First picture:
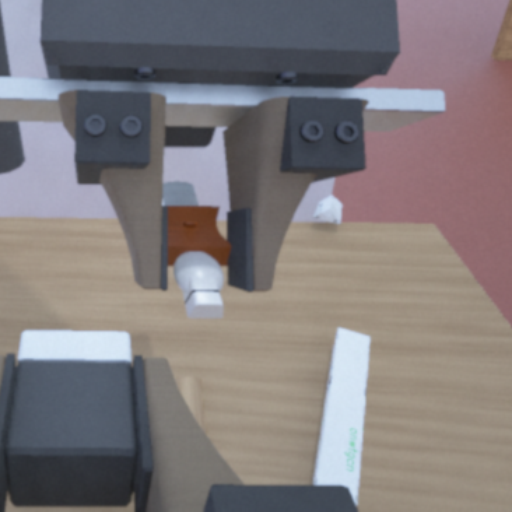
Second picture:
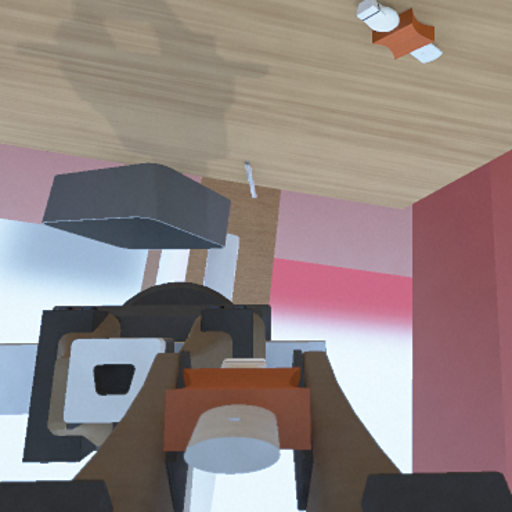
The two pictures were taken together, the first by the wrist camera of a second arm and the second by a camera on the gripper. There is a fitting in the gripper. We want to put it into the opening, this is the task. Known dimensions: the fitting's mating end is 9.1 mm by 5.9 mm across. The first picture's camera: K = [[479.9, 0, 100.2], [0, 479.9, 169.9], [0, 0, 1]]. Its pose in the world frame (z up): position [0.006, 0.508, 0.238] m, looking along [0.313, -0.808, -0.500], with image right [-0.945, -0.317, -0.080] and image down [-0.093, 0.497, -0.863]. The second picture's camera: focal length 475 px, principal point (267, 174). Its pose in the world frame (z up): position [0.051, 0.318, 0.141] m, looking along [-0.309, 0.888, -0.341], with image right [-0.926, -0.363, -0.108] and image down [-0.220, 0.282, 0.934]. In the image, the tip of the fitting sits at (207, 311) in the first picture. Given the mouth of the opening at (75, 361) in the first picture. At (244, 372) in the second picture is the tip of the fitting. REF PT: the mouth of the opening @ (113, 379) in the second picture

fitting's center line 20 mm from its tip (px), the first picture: (192, 251)
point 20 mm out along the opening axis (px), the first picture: (78, 291)
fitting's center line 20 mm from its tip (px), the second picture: (241, 395)
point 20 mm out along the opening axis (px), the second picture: (86, 388)
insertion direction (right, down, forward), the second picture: [-0.04, 0.32, 0.95]
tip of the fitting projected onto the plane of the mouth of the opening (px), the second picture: (245, 367)
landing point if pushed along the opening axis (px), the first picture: (222, 370)
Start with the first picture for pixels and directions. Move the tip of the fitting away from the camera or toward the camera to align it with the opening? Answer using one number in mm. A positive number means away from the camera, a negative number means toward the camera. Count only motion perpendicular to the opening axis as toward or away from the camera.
-8
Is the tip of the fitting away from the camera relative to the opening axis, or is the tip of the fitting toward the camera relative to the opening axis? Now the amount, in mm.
8 mm away
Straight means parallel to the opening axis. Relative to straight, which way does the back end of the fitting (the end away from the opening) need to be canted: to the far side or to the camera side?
Far side
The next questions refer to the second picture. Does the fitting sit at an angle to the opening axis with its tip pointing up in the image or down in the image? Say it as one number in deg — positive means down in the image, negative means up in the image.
-6
